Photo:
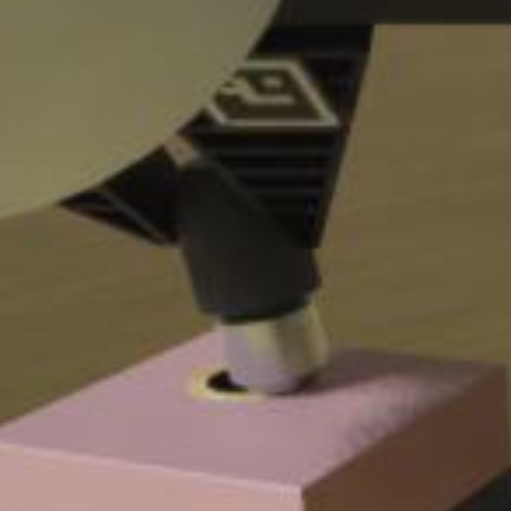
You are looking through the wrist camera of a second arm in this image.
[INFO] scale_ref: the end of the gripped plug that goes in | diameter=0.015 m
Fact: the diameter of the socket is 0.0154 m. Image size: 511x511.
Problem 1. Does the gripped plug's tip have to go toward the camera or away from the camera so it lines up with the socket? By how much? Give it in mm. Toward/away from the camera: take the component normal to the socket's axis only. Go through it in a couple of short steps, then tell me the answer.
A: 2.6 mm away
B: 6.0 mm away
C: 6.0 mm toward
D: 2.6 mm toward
Leading end at (283, 381), socket at (256, 378)
Gap along the axis ≈ 0.9 mm
Pushed straight in, it lands at (284, 387)
Its miss has a component of 11.9 px toward the camera
Scale that way ≈ 1.99 px/mm
Offset = 11.9 / 1.99 = 6.0 mm
Answer: B

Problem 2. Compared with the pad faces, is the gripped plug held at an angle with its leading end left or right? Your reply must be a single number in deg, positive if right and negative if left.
8
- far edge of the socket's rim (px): (255, 363)
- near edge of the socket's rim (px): (258, 393)
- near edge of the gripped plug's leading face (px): (284, 391)
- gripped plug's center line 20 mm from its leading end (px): (250, 257)
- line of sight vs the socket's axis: 72°
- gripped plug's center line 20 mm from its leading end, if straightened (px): (268, 255)
